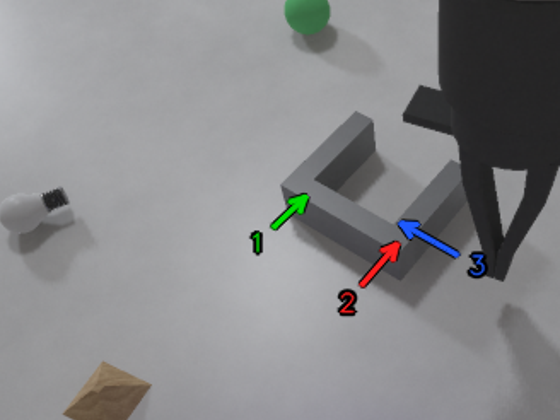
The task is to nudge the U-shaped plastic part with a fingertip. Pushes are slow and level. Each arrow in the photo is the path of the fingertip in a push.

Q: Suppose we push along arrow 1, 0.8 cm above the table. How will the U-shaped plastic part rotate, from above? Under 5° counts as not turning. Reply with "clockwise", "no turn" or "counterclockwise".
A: clockwise
